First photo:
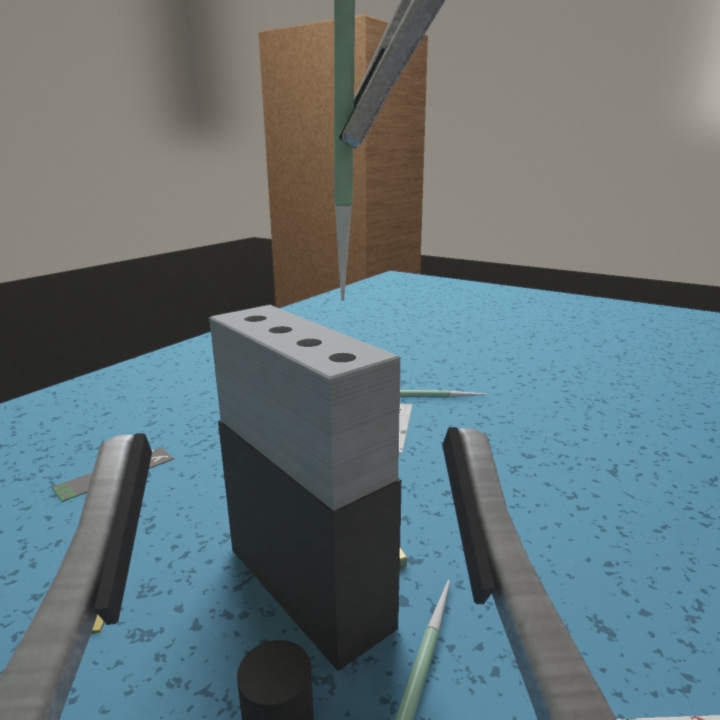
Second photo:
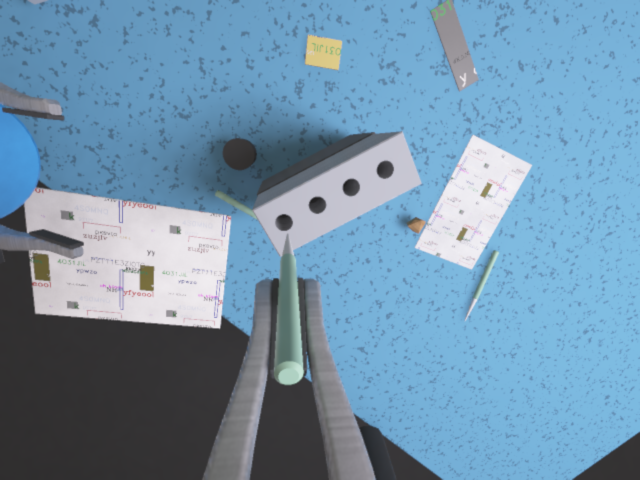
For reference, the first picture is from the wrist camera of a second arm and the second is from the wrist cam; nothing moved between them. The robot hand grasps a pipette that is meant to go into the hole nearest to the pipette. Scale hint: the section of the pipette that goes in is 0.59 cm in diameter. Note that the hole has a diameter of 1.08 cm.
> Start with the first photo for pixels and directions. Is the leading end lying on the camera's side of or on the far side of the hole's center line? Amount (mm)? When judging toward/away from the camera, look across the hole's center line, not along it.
1.9 mm to the far side

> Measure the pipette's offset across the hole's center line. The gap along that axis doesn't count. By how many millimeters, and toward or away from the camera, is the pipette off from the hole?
1.9 mm away from the camera.

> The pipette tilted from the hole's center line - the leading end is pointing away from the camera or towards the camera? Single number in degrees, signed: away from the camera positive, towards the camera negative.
1

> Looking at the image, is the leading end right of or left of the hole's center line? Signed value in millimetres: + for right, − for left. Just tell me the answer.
0.5
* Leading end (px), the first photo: (342, 300)
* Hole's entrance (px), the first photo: (342, 357)
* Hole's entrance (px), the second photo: (284, 222)
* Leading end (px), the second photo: (287, 234)
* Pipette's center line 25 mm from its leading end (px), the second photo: (287, 251)
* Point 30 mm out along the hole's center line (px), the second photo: (284, 237)
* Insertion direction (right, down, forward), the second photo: [-0.13, -0.31, 0.94]
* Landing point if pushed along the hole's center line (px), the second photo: (287, 223)
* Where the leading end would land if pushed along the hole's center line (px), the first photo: (343, 355)

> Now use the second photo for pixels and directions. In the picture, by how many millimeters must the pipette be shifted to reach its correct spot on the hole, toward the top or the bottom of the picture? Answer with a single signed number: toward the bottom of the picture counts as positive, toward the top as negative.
-0.8 mm

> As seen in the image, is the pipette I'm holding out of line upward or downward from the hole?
downward
